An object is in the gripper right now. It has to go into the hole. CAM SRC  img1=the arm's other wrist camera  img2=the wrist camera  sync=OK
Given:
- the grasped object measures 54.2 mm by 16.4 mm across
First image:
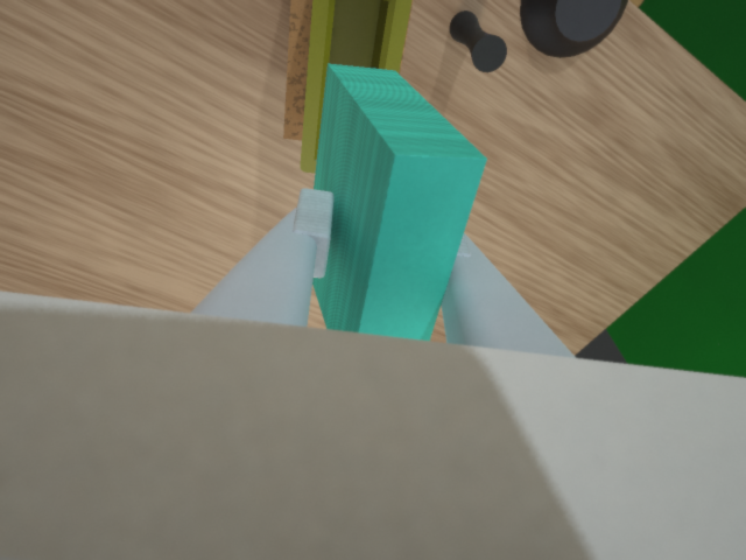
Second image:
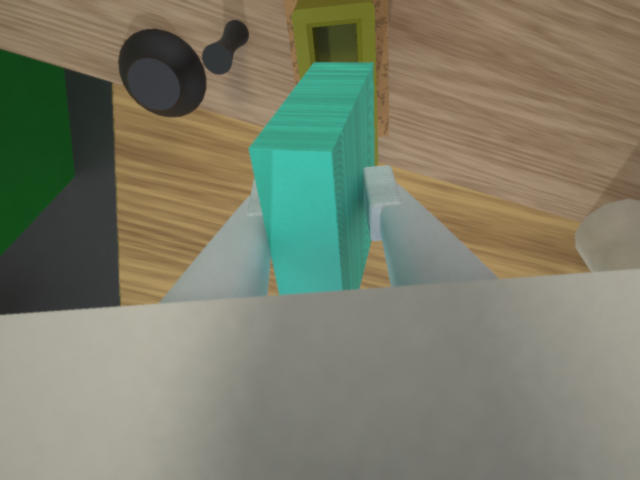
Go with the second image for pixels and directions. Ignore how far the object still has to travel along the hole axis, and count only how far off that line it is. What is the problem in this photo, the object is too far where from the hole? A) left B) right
B
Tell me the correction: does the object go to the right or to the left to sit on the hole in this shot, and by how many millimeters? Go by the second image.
To the left, 3 millimeters
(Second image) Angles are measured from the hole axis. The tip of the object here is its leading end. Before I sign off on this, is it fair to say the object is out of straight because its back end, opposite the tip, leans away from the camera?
Yes
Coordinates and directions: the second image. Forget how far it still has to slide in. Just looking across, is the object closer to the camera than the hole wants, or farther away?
closer
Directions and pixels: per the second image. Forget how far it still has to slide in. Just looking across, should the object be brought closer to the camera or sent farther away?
farther away
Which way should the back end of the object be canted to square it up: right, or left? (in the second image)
It should be canted right.
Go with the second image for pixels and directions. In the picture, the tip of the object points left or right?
right
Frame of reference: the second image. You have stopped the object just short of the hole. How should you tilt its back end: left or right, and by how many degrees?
Right, 12°
